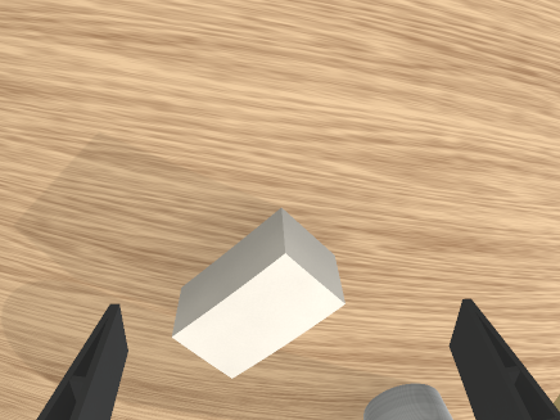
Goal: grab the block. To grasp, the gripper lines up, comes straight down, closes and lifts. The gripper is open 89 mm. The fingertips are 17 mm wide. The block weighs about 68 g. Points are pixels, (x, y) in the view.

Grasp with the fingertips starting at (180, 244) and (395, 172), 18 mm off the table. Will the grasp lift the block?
No.
